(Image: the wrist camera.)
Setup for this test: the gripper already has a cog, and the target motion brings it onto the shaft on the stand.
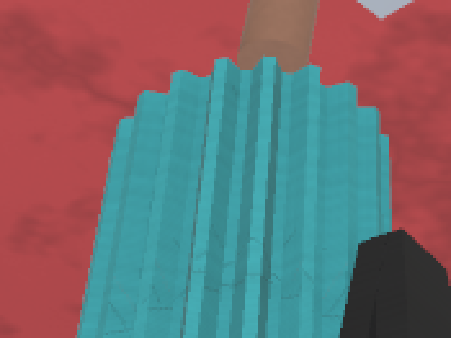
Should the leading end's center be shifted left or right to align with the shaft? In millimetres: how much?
Right, 0.1 mm

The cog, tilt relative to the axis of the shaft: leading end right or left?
Left

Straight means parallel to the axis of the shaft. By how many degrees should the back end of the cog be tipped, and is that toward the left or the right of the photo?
5°, toward the left.

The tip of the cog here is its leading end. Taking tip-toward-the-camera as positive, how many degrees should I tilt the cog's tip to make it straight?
5 degrees

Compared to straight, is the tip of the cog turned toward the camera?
No

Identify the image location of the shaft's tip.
[272, 63]

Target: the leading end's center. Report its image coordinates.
[252, 154]

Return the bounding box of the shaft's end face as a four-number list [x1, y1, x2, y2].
[236, 39, 307, 86]

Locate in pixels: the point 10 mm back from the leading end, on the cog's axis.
[243, 267]

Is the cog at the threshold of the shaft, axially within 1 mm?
No

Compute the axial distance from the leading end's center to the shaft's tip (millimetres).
8.8 mm

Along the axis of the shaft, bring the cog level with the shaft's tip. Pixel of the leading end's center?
[271, 62]

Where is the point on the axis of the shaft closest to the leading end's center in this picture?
[253, 154]
